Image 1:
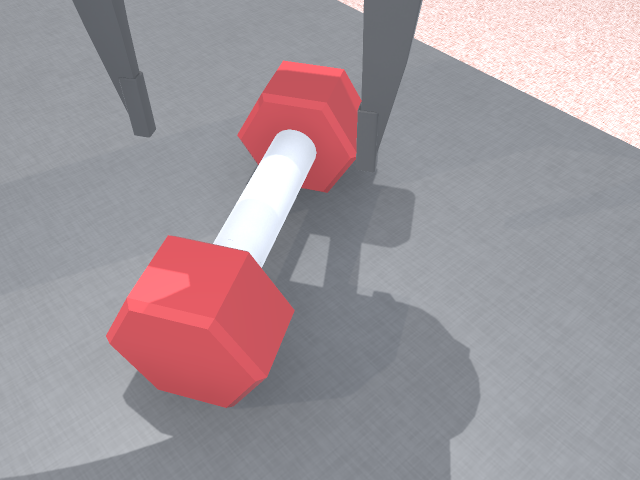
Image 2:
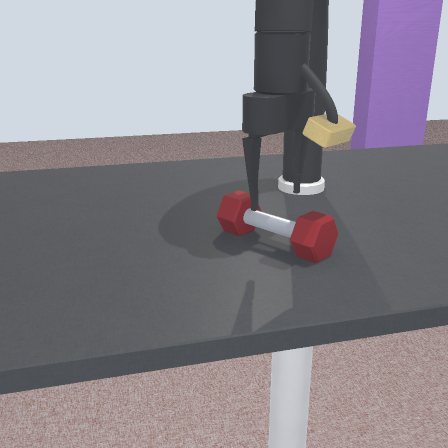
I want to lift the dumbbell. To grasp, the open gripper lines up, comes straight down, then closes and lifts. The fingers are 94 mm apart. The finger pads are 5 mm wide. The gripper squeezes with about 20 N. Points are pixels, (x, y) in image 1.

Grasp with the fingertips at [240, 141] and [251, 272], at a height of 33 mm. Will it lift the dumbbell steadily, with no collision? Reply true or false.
false
